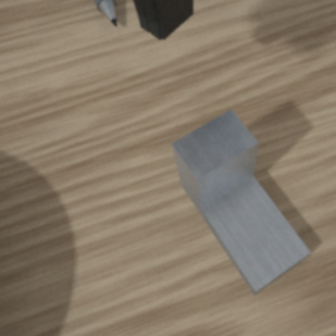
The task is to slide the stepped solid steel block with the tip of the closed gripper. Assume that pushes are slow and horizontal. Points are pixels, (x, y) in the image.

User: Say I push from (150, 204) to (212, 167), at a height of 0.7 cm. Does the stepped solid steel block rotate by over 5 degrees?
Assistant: Yes
